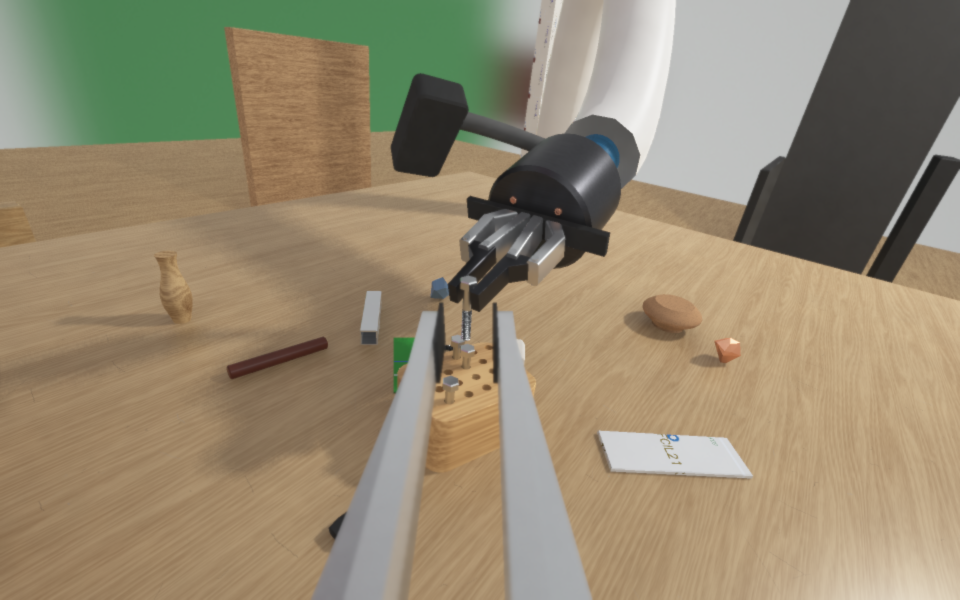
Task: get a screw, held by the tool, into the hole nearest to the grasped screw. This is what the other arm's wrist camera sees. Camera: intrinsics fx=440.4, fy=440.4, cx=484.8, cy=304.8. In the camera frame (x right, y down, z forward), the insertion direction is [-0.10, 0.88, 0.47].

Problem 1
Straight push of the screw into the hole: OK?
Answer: Not yet. Tilt the screw's upper end 2° right, pivoting on its leading end. Move the screw 2.1 mm left and 2.3 mm towards the camera. Then guide it straight in.
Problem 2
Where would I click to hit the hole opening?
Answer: (458, 382)
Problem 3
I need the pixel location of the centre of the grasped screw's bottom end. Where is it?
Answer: (465, 338)
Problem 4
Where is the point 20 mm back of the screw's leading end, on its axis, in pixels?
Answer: (467, 310)
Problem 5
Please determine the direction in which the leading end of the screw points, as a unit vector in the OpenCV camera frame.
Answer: [-0.07, 0.86, 0.50]
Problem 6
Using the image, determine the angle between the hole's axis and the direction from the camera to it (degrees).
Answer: 52
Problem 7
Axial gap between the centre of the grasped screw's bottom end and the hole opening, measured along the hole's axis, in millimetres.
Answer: 33.1 mm
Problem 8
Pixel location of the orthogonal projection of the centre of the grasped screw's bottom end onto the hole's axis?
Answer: (462, 340)
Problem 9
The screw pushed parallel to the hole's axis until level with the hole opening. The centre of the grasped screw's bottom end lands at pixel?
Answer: (461, 380)
